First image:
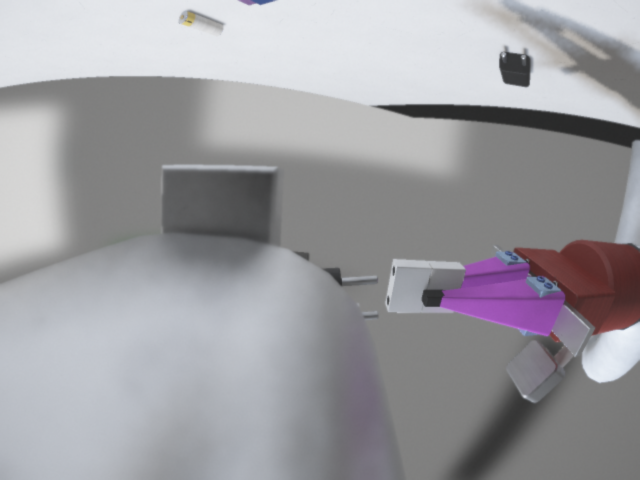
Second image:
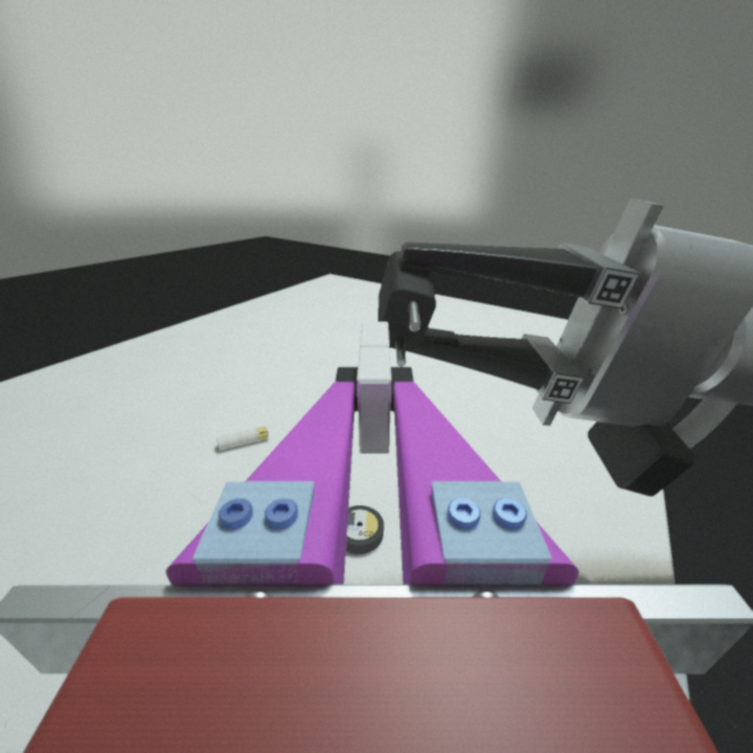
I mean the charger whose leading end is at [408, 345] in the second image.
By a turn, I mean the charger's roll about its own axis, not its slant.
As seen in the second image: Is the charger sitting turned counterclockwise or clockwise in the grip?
Clockwise
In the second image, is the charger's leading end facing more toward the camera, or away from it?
Toward
